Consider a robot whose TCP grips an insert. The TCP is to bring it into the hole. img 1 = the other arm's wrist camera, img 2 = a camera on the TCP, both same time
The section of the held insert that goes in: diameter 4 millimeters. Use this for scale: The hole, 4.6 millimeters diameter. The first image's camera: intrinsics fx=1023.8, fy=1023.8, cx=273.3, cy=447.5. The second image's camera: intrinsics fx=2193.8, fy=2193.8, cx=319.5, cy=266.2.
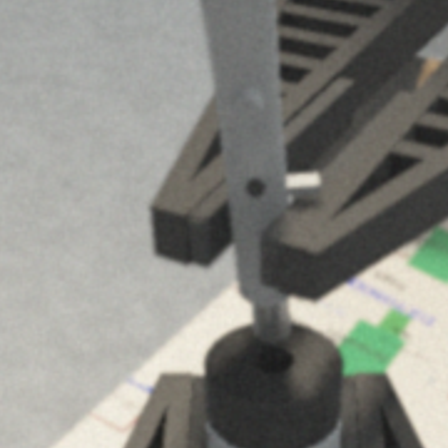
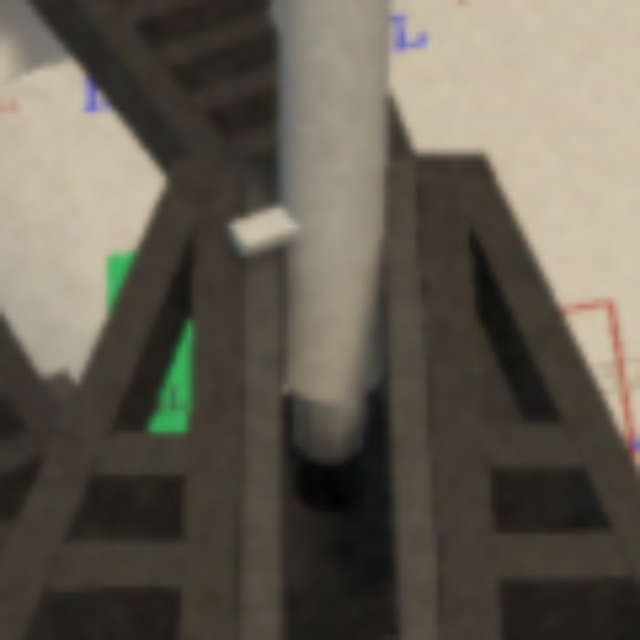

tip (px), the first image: [272, 330]
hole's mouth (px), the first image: [273, 360]
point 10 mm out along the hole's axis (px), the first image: [273, 282]
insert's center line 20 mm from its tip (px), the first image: [255, 165]
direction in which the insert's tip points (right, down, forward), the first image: [0.08, 0.66, 0.75]
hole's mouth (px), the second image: [330, 481]
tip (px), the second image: [329, 438]
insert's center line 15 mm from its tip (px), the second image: [332, 245]
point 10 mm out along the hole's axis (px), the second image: [327, 377]
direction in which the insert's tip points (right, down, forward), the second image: [-0.01, 0.75, 0.66]
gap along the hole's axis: 4.0 mm
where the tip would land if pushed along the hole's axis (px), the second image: [330, 479]
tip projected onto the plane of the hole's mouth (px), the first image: [272, 361]
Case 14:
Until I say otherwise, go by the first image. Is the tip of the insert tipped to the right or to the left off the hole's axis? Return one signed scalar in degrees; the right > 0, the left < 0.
+5
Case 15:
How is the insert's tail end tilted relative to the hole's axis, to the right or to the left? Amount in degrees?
5° left
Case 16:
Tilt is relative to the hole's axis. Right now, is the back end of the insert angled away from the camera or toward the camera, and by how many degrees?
Toward the camera, 5 degrees
